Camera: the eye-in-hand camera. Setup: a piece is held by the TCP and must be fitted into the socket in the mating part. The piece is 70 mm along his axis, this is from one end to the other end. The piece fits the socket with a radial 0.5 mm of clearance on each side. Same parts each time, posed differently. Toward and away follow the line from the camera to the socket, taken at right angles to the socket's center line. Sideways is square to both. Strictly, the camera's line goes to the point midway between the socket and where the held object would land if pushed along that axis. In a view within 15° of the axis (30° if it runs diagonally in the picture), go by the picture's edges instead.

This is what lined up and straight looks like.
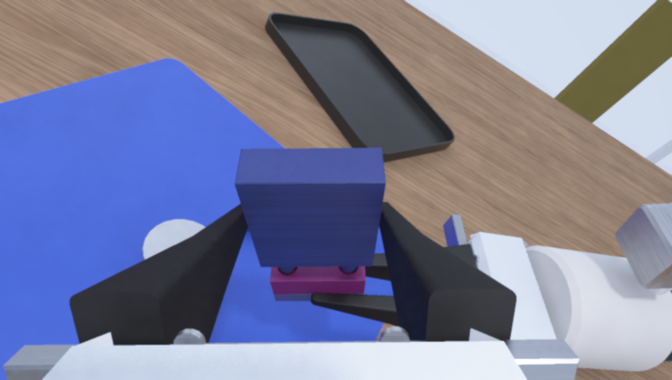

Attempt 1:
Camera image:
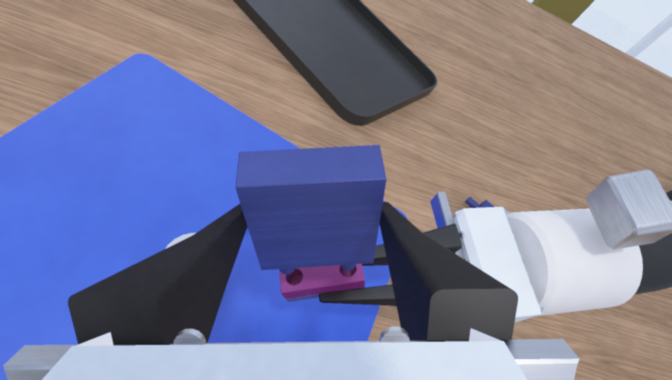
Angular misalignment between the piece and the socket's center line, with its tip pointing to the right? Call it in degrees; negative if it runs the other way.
-7
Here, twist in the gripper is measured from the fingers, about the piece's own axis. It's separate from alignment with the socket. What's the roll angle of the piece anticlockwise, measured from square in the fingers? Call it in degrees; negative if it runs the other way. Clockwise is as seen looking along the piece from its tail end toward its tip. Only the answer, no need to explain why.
3
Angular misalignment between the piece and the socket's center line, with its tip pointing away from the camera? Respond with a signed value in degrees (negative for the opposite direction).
-9
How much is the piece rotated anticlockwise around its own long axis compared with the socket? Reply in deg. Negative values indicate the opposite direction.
-3
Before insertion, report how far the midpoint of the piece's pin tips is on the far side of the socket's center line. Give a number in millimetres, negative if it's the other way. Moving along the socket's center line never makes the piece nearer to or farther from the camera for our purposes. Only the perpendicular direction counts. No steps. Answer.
-3.2
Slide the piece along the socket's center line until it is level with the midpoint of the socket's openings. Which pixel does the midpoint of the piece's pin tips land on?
[322, 278]

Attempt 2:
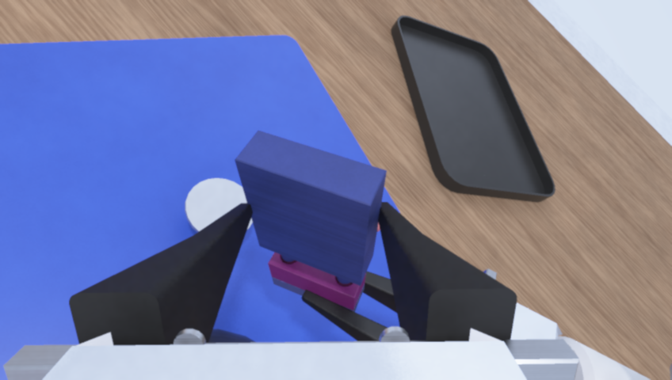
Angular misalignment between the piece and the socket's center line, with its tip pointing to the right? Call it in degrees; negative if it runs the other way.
0
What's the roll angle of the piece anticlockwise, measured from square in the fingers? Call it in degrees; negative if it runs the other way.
-24
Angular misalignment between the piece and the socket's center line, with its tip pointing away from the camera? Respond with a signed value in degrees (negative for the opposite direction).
0
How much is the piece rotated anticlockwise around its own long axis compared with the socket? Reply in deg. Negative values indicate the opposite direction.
0
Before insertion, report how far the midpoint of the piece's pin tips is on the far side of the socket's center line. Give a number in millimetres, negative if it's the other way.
0.1
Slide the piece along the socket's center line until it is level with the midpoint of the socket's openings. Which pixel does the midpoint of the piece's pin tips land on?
[317, 265]

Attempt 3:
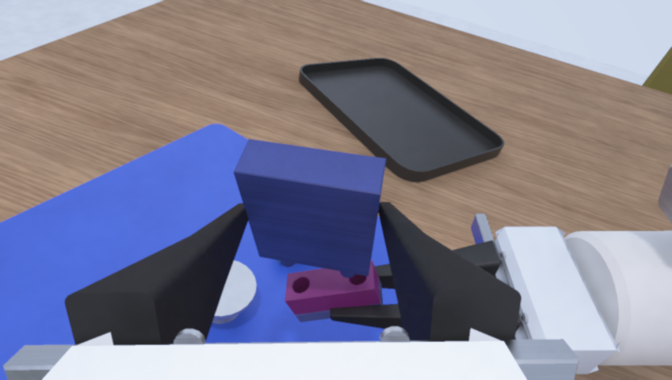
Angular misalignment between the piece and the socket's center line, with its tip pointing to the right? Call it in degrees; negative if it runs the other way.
-11
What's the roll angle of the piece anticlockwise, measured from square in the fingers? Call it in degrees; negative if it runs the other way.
-12
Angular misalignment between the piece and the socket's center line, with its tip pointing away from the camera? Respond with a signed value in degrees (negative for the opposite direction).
12
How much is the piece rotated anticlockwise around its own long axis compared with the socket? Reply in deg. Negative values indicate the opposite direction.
-12
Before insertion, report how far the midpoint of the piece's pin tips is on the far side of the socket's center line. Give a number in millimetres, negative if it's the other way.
2.8
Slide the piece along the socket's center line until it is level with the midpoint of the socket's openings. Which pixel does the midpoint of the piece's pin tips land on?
[324, 277]

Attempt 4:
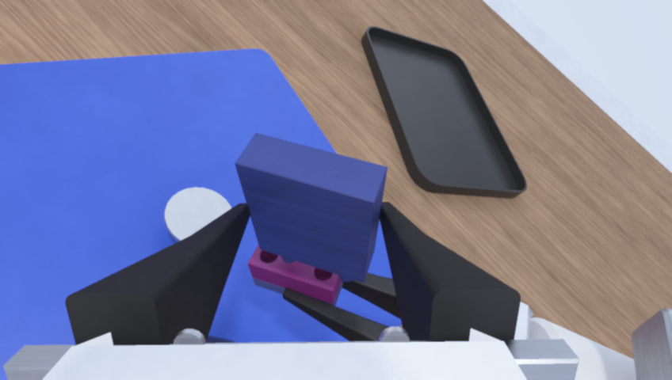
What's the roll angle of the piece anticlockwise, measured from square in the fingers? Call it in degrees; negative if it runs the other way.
-20
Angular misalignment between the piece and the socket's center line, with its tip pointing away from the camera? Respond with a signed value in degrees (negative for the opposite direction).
2
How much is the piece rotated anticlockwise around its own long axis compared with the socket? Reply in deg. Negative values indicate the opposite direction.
0
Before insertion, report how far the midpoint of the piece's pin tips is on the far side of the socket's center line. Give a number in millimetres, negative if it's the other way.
-5.5
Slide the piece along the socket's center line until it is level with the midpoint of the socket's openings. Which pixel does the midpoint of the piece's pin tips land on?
[318, 270]

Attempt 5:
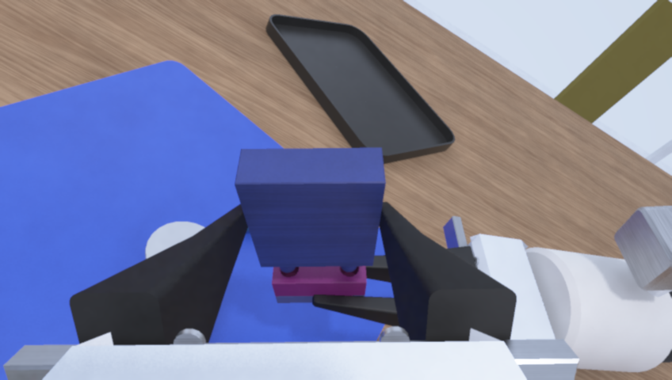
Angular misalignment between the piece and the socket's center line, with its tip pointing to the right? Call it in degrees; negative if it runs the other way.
0
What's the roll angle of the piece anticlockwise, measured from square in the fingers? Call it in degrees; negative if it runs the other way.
0
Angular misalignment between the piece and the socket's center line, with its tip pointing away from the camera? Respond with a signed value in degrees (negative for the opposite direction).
0
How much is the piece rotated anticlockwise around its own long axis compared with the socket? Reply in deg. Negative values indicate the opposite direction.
0
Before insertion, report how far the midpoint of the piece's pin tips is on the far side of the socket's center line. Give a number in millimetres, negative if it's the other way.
0.1
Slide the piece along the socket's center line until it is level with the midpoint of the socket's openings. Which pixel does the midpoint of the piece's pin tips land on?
[318, 267]
